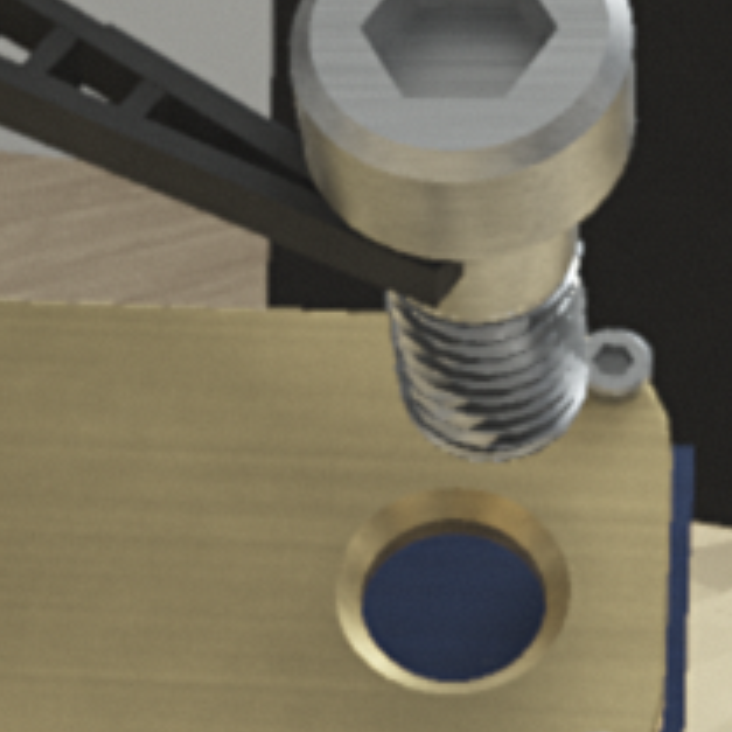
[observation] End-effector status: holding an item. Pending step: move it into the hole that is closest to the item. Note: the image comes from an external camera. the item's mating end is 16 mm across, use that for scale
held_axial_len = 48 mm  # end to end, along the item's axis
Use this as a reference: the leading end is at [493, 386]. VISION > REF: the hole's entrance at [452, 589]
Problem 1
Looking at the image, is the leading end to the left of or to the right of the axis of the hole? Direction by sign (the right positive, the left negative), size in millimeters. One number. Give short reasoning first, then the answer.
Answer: Leading end at [493, 386], hole at [452, 589]
Gap along the axis ≈ 16.6 mm
Pushed straight in, it lands at [494, 486]
Its miss has a component of 42.9 px to the right
Scale that way ≈ 11.52 px/mm
Offset = 42.9 / 11.52 = 3.7 mm
So: 3.7
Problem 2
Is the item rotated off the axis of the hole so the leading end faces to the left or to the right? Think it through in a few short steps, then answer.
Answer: Leading end at [493, 386]
30 mm back along its center line: [473, 177]
If it were straight, that would be at [492, 179]
The difference has a component of 19.3 px to the left
At about 13.14 px/mm, that's 19.3 / 13.14 = 1.5 mm
Its rear end leans asin(1.5 / 30) = 3° that way, so its leading end points to the right
So: Right
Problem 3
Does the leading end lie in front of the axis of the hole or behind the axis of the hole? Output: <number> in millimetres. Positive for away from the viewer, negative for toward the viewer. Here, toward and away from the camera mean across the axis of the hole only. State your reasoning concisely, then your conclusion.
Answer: Leading end at [493, 386], hole at [452, 589]
Gap along the axis ≈ 16.6 mm
Pushed straight in, it lands at [494, 486]
Its miss has a component of 102.2 px away from the viewer
Scale that way ≈ 10.03 px/mm
Offset = 102.2 / 10.03 = 10.2 mm
So: 10.2
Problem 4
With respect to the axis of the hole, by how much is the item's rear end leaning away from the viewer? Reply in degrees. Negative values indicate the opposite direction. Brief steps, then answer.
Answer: If it were straight, the item would be seen about 32° from end-on
It's seen about 32° from end-on
Its rear end leans 32 - 32 = 0°
So: 0
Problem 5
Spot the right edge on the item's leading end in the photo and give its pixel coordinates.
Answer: [580, 382]
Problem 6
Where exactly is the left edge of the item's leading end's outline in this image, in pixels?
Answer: [407, 390]
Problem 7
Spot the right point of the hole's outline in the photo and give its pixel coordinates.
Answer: [547, 587]
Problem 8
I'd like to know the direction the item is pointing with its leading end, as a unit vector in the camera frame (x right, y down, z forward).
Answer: [0.10, 0.48, 0.87]
